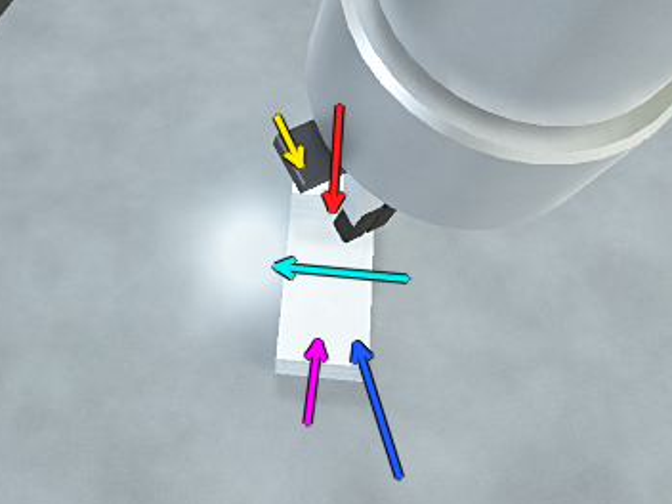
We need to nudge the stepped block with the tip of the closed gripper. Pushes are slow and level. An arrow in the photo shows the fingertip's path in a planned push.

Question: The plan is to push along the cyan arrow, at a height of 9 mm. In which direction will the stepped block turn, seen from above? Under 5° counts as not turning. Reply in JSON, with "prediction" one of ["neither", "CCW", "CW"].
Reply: {"prediction": "CW"}
